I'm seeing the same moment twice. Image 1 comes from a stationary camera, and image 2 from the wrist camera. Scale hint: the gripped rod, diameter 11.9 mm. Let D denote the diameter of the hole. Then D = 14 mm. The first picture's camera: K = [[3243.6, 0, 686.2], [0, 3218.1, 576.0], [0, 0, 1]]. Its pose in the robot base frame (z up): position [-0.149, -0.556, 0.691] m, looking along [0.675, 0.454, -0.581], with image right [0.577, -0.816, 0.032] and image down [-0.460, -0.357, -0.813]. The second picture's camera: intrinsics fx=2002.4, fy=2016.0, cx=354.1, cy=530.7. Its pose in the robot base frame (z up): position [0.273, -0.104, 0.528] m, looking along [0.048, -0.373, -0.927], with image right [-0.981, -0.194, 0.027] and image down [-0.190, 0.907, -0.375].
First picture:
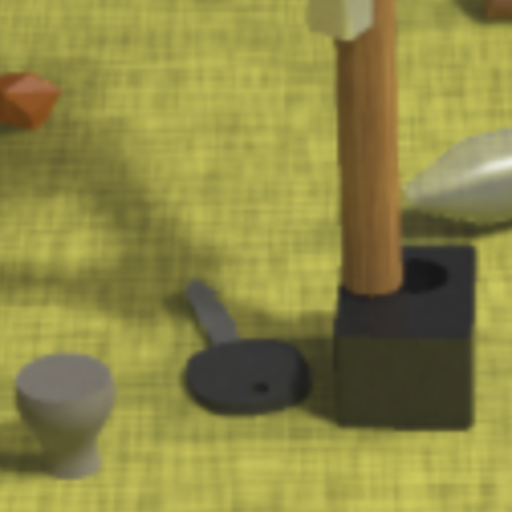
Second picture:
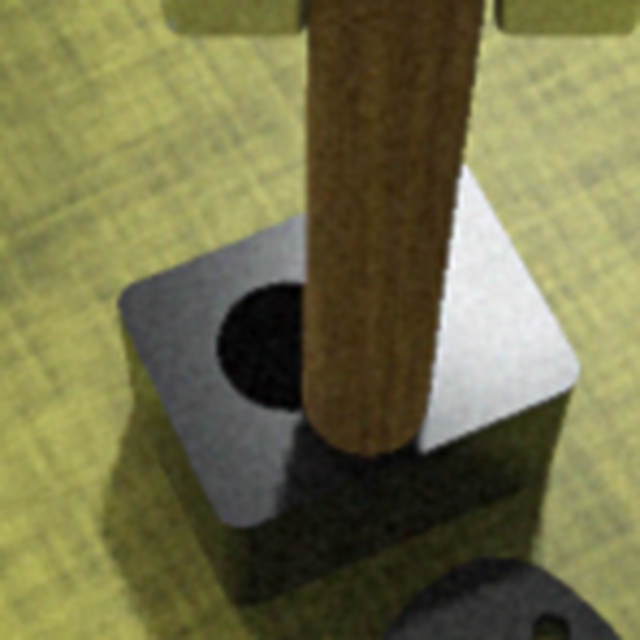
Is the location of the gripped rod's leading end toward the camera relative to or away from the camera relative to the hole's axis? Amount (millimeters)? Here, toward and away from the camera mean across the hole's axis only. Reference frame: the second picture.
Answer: toward, 5.6 mm
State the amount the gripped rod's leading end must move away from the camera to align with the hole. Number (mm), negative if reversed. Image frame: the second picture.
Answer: +5.6
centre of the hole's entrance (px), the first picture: (414, 276)
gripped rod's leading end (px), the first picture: (371, 280)
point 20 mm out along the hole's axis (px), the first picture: (413, 189)
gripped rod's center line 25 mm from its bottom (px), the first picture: (368, 171)
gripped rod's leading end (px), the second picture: (366, 396)
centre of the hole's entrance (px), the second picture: (289, 345)
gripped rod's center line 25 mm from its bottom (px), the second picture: (376, 263)
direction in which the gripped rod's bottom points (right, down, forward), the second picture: [-0.03, 0.37, 0.93]
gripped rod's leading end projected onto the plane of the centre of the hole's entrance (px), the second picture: (366, 402)
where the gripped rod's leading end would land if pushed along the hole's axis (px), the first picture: (372, 285)
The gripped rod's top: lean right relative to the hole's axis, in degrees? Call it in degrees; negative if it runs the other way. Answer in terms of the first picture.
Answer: 0
